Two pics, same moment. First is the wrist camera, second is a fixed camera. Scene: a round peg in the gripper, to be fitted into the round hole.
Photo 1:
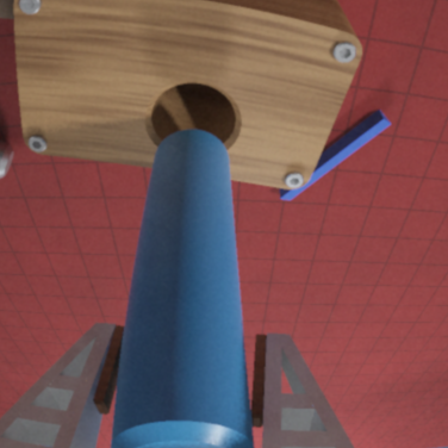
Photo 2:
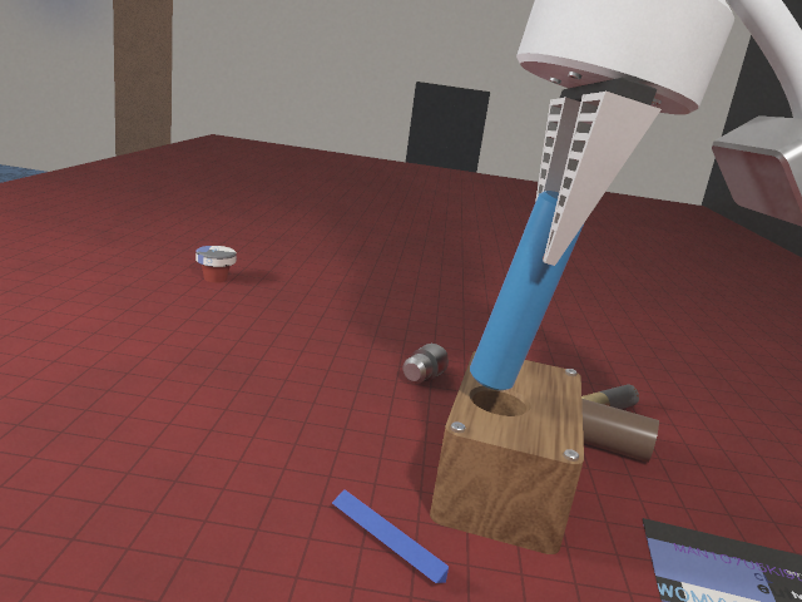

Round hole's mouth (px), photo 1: (192, 122)
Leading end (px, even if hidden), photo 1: (191, 160)
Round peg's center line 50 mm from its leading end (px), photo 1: (185, 275)
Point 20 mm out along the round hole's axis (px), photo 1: (186, 163)
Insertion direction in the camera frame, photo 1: [-0.03, -0.78, 0.62]
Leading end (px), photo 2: (490, 379)
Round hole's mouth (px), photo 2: (499, 400)
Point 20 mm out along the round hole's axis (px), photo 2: (507, 362)
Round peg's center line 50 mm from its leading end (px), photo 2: (528, 286)
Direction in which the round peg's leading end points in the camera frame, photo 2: [-0.29, 0.87, 0.39]
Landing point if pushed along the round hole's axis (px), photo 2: (486, 398)
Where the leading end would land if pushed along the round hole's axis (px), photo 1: (194, 140)

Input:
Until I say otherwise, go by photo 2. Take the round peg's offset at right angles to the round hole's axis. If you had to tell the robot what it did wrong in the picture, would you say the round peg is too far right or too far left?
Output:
I'd say it's too far left.

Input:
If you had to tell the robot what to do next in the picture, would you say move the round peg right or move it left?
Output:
I'd say move it right.

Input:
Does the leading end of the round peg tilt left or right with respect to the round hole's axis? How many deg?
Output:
Left, 10 degrees

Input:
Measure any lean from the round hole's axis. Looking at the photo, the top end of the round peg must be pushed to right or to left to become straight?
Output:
left

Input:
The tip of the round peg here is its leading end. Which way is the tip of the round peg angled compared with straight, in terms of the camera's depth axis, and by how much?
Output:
Away from the camera, 2°
